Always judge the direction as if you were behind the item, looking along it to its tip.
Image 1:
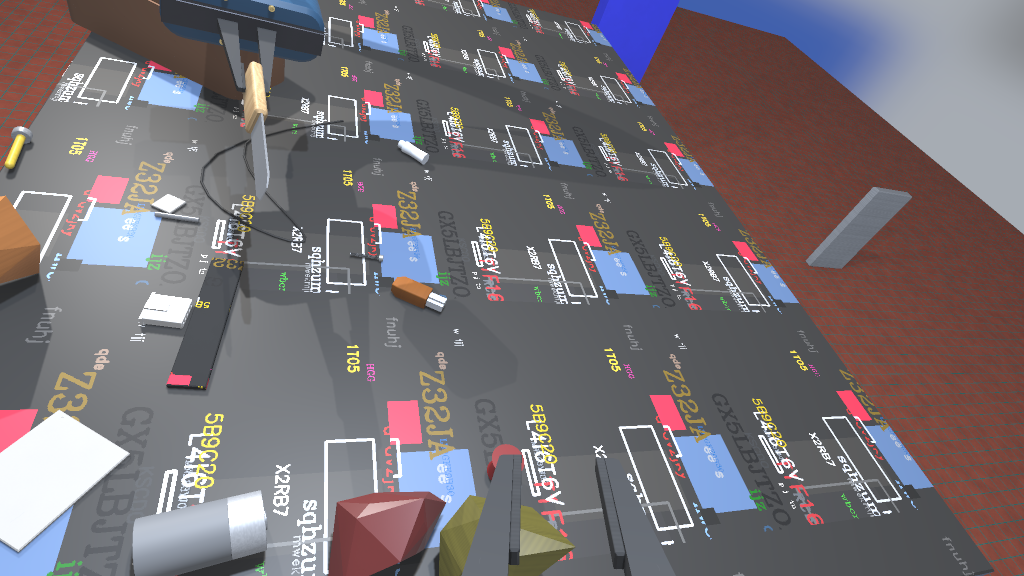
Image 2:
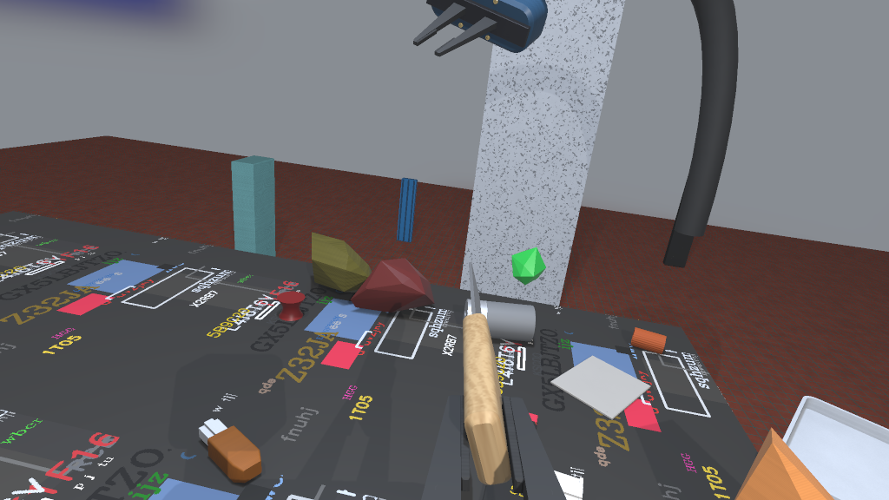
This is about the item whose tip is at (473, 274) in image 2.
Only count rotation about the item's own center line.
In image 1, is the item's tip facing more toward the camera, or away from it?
toward
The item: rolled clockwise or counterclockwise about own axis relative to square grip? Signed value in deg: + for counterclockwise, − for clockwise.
14
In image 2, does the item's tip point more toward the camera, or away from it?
away
